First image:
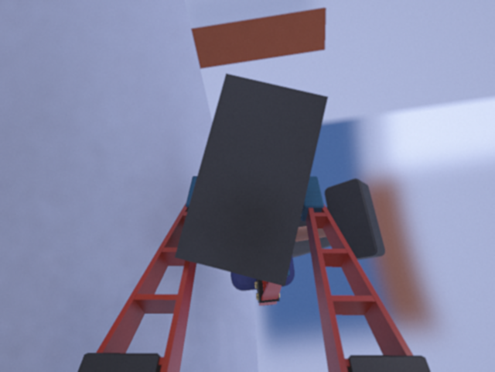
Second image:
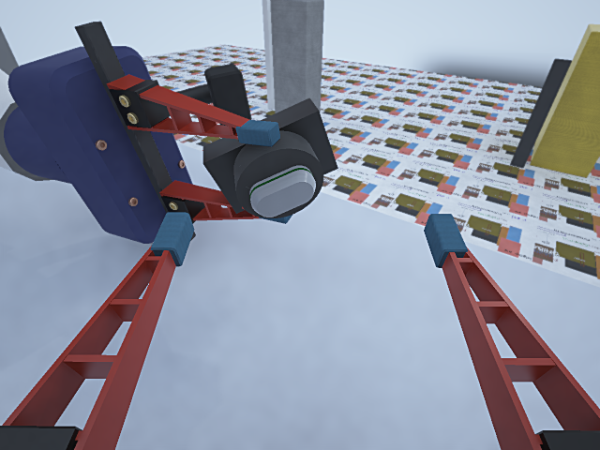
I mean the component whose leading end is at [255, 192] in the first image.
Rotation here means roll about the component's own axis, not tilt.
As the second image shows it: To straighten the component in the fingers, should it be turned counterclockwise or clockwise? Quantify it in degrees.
Clockwise, 14 degrees
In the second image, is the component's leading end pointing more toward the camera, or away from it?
Toward
